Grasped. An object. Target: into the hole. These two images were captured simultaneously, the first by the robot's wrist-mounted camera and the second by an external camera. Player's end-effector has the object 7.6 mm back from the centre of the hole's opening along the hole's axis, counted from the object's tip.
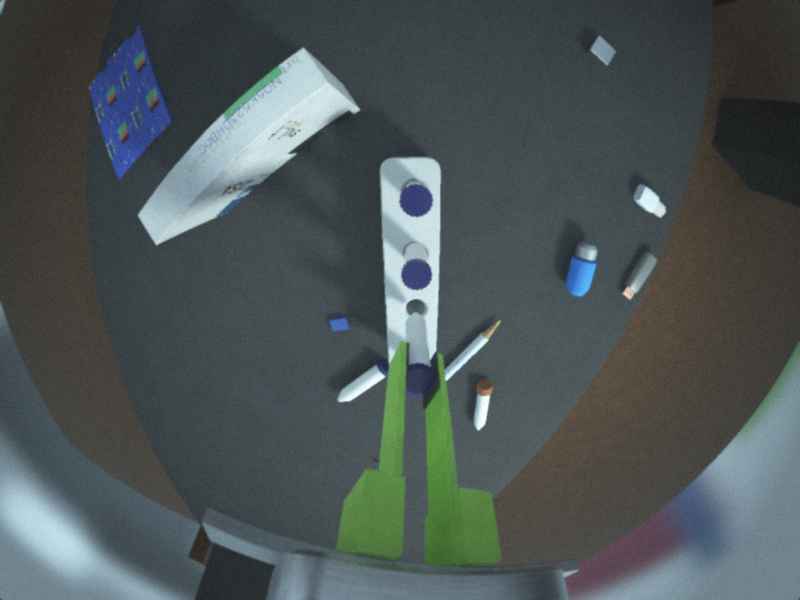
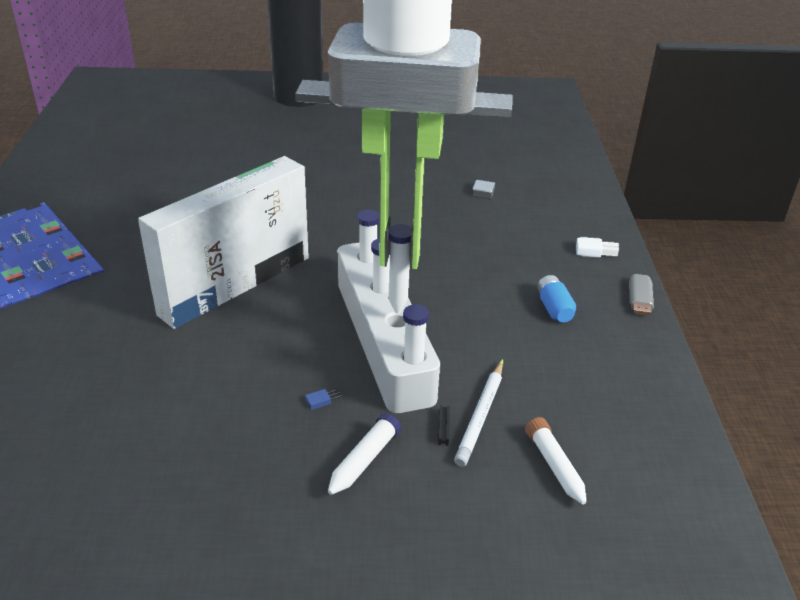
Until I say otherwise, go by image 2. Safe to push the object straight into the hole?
Yes. It's lined up and straight, so slide it straight in.
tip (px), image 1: (415, 314)
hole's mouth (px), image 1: (415, 309)
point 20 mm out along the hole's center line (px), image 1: (416, 322)
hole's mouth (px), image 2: (397, 319)
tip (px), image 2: (397, 312)
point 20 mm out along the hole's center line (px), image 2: (397, 298)
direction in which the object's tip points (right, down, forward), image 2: [-0.04, 0.79, 0.61]
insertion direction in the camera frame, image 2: [-0.03, 0.79, 0.61]
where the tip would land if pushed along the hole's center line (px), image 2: (397, 320)
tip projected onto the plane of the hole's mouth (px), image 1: (415, 309)

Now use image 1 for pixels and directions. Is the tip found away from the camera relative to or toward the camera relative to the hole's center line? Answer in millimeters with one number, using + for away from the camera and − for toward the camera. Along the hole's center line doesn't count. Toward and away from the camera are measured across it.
0.4

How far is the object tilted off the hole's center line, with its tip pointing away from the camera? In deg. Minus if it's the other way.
0
